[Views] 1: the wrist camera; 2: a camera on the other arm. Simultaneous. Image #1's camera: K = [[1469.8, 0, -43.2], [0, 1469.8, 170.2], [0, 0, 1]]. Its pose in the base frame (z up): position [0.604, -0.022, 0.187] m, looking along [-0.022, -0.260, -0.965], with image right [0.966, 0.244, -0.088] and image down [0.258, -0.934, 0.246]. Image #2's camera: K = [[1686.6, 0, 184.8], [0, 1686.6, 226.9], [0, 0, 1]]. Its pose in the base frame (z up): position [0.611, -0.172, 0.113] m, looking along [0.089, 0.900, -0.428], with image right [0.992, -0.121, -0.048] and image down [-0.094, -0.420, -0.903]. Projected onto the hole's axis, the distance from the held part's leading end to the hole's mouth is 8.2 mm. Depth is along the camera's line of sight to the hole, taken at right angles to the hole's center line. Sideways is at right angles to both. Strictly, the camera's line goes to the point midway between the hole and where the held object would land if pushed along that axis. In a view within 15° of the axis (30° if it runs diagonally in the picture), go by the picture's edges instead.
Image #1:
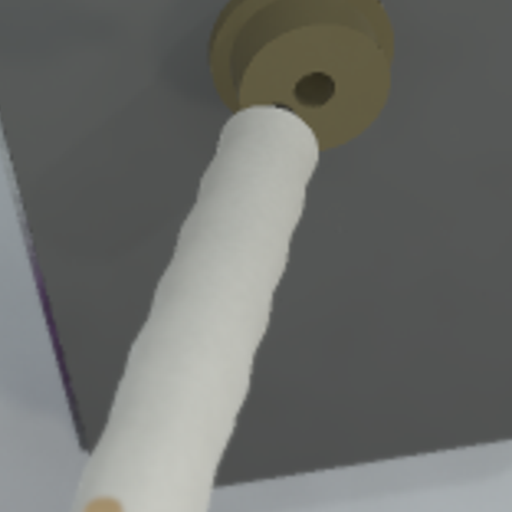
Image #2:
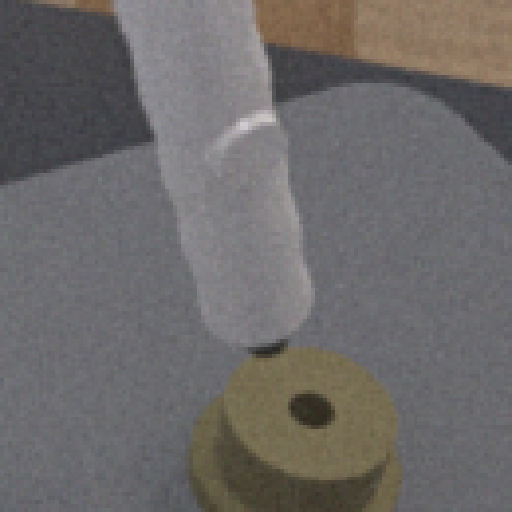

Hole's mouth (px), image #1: [314, 90]
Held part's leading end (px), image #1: [279, 119]
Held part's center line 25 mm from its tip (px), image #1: [227, 263]
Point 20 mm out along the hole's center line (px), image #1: [356, 201]
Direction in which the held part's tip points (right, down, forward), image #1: [0.35, -0.52, 0.78]
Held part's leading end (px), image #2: [267, 342]
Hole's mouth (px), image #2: [311, 410]
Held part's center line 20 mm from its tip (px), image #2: [229, 185]
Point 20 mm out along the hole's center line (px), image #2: [361, 248]
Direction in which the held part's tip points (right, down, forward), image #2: [0.18, 0.65, 0.74]
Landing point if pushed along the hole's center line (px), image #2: [250, 405]
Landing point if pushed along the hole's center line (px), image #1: [265, 76]
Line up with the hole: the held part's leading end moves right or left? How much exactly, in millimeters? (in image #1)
Right, 4 mm
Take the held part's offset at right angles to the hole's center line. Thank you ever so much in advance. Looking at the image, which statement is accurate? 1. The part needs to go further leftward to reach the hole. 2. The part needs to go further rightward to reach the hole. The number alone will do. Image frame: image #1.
2
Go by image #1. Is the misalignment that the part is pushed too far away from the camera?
No
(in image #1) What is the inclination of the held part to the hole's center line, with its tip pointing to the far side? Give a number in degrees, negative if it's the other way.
+9
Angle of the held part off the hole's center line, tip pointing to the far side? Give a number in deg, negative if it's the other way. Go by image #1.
+9
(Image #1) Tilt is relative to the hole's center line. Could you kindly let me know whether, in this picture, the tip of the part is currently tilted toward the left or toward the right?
The tip is tilted toward the right.
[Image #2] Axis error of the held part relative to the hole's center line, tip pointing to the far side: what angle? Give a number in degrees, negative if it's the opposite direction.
+11
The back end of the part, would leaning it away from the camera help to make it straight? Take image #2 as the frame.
Yes
